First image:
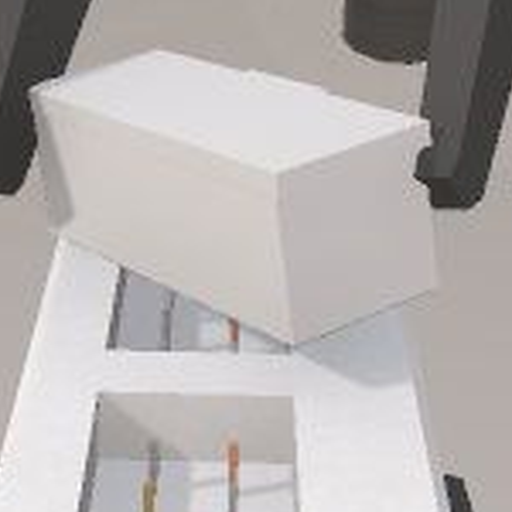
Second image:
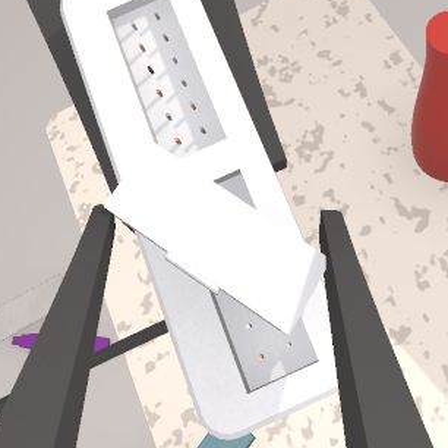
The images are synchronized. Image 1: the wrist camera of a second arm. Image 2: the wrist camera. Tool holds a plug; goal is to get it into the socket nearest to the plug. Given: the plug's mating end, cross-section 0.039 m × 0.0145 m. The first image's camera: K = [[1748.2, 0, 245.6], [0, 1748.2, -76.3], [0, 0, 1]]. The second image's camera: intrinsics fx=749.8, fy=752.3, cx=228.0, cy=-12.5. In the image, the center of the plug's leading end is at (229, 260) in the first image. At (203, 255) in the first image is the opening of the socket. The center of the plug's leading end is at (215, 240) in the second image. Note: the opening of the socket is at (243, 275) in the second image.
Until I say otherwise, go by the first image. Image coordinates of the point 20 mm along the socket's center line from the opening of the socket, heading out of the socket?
(208, 46)
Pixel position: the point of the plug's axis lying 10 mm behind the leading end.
(214, 151)
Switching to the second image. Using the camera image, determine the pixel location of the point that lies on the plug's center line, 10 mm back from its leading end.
(216, 235)
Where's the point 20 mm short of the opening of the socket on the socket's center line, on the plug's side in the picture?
(230, 271)
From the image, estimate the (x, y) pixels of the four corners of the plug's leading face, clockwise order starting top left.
(157, 157), (317, 264), (279, 331), (116, 217)
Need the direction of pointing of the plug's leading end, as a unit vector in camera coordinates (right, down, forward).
[-0.02, 0.41, 0.91]
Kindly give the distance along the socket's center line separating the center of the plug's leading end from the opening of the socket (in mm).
3.0
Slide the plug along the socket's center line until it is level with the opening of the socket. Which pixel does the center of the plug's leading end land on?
(218, 241)
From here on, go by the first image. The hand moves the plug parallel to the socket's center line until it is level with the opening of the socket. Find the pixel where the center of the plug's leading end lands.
(228, 292)
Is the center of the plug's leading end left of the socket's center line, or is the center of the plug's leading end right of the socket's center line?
right
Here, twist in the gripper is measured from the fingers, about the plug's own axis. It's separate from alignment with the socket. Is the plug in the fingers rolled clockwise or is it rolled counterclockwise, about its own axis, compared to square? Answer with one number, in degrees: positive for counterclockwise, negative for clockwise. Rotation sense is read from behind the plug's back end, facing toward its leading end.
-32
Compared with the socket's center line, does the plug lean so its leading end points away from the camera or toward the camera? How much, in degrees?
2° toward
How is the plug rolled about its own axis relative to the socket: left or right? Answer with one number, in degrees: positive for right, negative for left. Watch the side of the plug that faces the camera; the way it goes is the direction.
35
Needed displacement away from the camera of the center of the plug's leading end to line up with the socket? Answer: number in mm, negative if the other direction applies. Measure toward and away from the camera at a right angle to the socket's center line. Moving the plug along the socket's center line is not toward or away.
8.0
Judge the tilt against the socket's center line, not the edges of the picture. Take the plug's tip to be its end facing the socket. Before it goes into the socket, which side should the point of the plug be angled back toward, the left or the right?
It should be angled back toward the left.
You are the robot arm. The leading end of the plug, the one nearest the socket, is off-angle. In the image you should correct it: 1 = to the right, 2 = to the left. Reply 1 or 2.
2
